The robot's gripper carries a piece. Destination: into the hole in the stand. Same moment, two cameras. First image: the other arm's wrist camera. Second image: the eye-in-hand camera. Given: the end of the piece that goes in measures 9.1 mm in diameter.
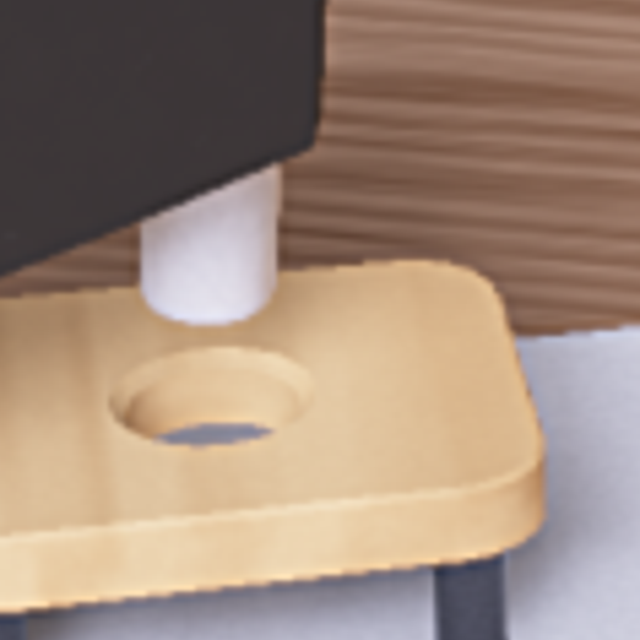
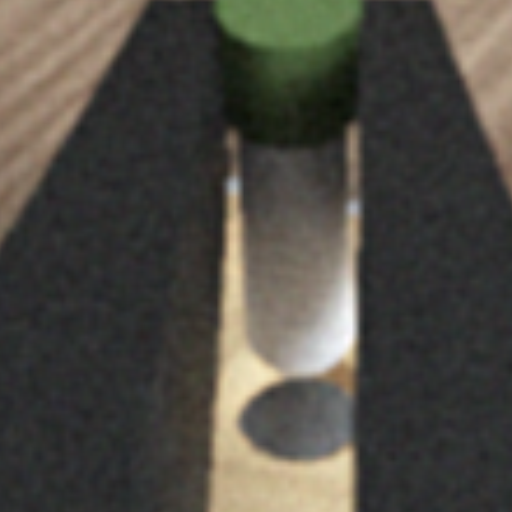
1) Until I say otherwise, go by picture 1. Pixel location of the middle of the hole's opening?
x=212, y=396
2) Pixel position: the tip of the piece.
x=207, y=297
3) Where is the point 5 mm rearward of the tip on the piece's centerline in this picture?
x=209, y=229
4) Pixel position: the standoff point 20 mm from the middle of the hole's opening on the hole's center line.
x=198, y=132
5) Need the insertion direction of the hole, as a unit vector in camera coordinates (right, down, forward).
[-0.03, 0.92, 0.39]
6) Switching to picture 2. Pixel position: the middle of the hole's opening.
x=299, y=394
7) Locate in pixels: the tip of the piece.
x=298, y=338
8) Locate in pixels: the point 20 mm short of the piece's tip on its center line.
x=293, y=159
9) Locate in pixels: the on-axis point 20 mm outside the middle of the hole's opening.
x=296, y=239
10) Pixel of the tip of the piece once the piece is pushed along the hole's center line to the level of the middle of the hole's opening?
x=299, y=394
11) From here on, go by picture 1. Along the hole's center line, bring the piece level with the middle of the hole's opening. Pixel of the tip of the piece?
x=212, y=396
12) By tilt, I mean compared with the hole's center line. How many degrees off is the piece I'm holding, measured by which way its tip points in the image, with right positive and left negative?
-4°
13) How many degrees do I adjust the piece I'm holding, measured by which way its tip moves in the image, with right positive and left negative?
4°
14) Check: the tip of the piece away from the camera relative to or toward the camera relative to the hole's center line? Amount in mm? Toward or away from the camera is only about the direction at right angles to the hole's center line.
0.0 mm
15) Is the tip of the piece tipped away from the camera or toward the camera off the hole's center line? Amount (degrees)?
toward, 2 degrees
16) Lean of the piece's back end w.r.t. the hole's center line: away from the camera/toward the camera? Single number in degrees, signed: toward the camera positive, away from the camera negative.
-2
